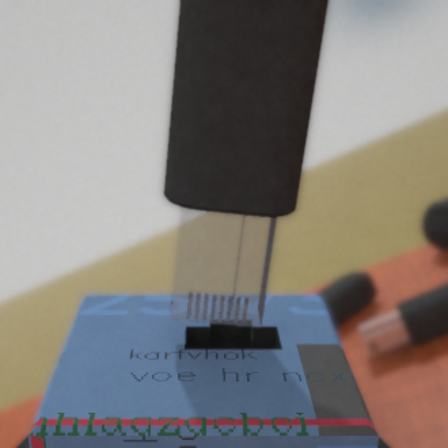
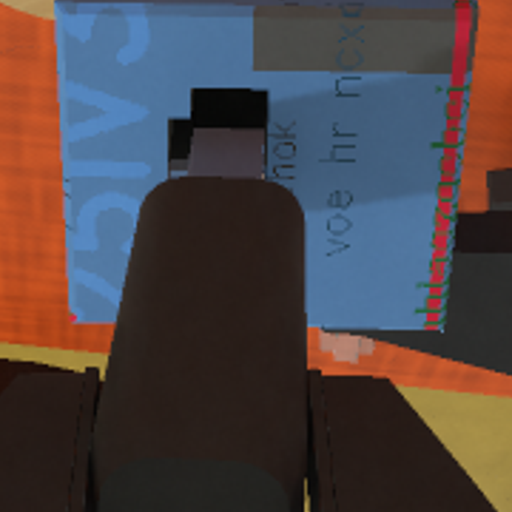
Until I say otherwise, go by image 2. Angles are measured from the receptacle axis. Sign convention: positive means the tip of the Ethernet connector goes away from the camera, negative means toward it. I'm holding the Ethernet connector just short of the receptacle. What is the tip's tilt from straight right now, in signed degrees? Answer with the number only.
6

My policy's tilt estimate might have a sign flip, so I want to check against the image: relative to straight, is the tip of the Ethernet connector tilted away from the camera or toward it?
The tip is tilted away from the camera.

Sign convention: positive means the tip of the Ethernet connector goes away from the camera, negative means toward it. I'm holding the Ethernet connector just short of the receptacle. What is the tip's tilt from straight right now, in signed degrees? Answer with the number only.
6

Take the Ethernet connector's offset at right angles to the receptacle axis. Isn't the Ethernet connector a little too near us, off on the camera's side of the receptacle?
No

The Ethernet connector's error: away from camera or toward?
Away from the camera.

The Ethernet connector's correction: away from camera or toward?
Toward the camera.

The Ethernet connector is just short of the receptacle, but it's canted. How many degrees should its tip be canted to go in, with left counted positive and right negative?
+2°

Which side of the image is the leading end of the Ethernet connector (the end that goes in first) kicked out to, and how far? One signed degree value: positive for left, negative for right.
-2°
